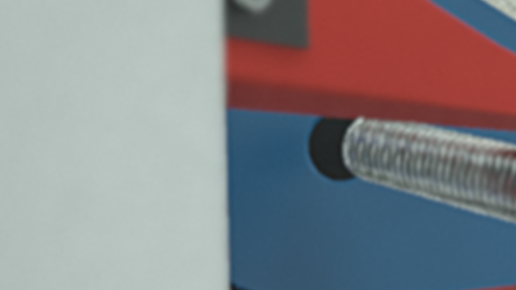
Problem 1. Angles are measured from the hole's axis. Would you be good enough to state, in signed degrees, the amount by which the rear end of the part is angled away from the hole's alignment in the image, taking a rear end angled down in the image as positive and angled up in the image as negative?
+9°
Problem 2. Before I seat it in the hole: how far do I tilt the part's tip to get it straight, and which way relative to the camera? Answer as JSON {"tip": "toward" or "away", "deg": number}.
{"tip": "away", "deg": 7}
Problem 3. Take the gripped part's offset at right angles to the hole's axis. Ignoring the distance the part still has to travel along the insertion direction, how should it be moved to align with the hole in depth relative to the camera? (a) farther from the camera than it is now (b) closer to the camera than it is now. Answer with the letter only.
a
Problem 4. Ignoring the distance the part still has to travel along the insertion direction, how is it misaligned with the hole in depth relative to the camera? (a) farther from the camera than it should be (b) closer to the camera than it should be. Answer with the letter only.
b
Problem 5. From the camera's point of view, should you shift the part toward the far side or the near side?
The far side
